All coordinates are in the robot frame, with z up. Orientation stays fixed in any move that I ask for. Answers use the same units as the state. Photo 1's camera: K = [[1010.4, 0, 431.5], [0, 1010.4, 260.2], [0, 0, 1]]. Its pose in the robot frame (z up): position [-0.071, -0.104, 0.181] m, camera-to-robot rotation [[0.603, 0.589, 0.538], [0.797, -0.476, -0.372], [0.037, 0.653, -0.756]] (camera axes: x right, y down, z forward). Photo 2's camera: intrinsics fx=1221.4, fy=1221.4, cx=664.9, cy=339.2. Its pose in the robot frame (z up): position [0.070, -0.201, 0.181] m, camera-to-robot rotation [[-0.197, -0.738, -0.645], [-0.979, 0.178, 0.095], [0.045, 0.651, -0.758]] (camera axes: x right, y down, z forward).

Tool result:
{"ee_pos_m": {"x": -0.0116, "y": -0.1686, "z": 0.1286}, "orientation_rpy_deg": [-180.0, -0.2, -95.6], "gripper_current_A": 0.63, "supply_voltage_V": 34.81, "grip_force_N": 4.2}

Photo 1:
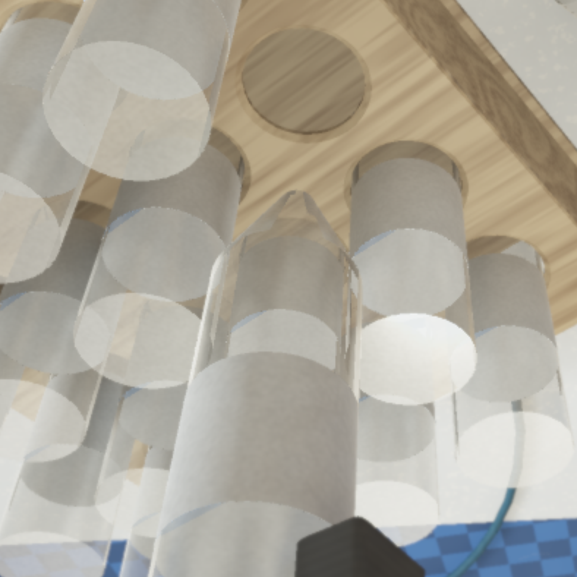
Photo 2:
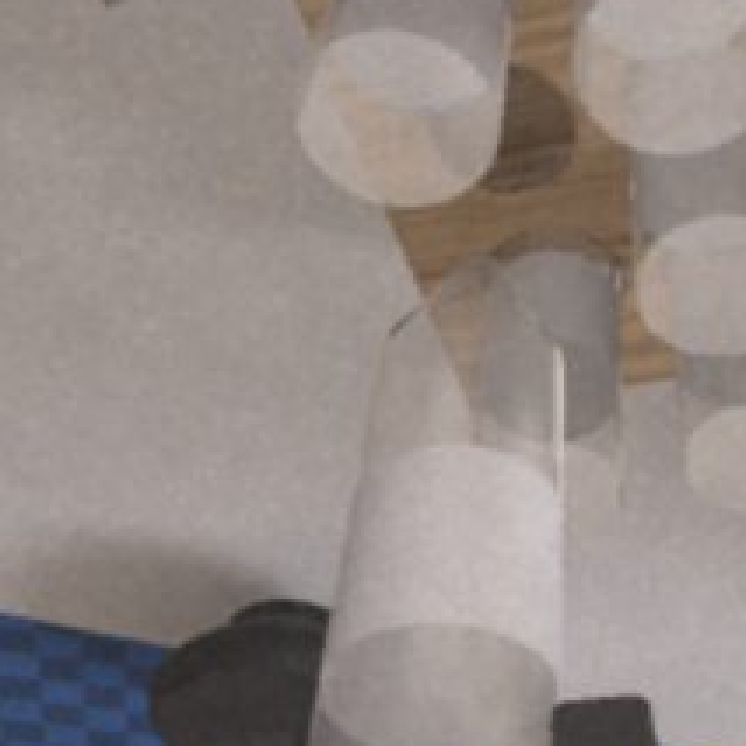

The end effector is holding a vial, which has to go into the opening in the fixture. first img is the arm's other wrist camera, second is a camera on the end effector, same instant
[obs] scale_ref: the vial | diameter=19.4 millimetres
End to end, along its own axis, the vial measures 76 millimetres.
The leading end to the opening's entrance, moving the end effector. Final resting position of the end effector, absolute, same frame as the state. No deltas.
{"x": -0.0124, "y": -0.1692, "z": 0.0975}
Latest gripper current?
0.63 A
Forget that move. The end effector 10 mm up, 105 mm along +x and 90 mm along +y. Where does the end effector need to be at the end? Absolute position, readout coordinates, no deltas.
{"x": 0.0934, "y": -0.0786, "z": 0.1386}
